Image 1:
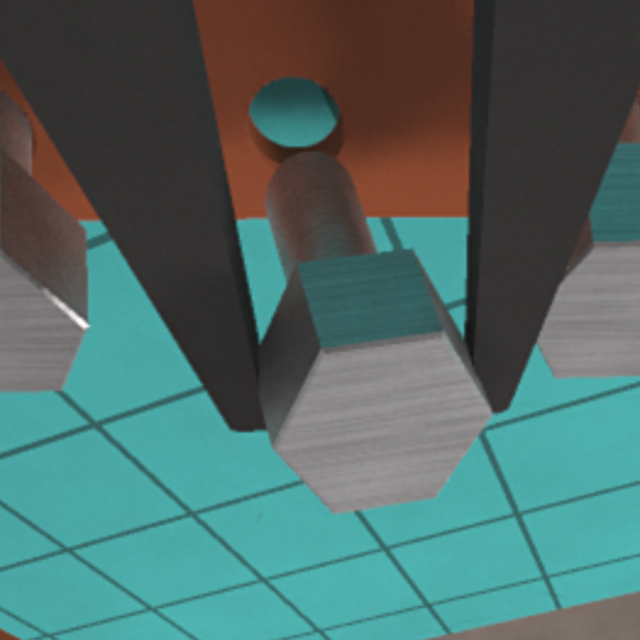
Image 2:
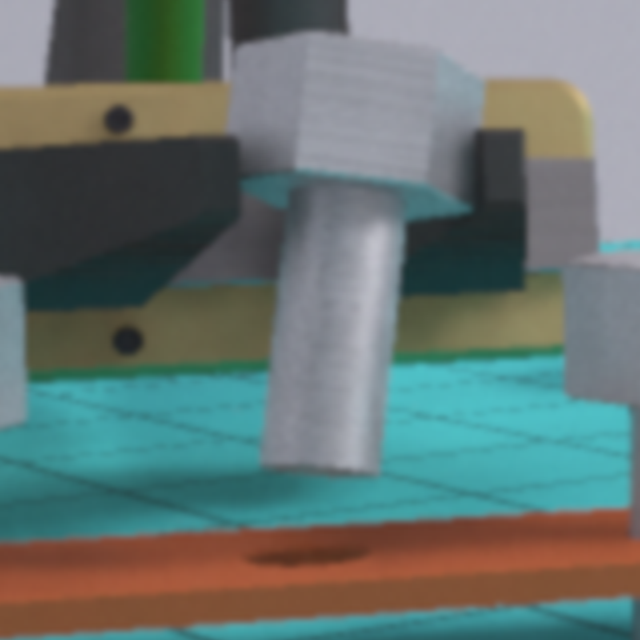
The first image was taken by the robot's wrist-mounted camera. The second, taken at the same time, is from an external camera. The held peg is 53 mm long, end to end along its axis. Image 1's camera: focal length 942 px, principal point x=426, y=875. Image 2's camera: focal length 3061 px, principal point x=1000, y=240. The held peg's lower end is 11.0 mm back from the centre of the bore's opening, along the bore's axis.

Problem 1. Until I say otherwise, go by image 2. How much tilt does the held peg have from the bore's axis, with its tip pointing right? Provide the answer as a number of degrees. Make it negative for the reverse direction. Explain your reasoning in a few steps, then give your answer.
Tip at x=319, y=470
50 mm back along its center line: x=360, y=81
If it were straight, that would be at x=309, y=70
The difference has a component of 50.9 px right
At about 8.14 px/mm, that's 50.9 / 8.14 = 6.3 mm
Its back end leans asin(6.3 / 50) = 7° that way, so its tip points left
Answer: -7
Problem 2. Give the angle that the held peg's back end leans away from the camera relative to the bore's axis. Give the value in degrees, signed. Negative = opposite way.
+14
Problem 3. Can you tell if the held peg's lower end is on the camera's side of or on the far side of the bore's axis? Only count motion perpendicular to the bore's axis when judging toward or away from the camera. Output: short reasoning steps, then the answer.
Image 2: tip at x=319, y=470, bore at x=306, y=554
Image 1: tip at x=310, y=202, bore at x=295, y=127
Let g be the gap along the axis, d the offset away from image 2's camera, and s the offset to the right in image 2
s ≈ 1.8 mm
In image 2 it looks 10.4 mm out along the axis: 0.98 g + 0.18 d = 10.4
In image 1 it looks 9.4 mm out along the axis: 0.65 g - 0.75 d + 0.07 s = 9.4
Solving: g = 11.1 mm, d = -2.7 mm
Answer: Camera's side
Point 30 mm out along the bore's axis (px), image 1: x=307, y=289
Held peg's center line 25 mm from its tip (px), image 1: x=343, y=303
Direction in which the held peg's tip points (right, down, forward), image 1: [-0.24, -0.89, 0.39]
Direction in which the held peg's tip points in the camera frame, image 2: [-0.06, 0.98, -0.18]
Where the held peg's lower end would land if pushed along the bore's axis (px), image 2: x=321, y=558
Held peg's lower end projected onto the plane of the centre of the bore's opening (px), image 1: x=306, y=144
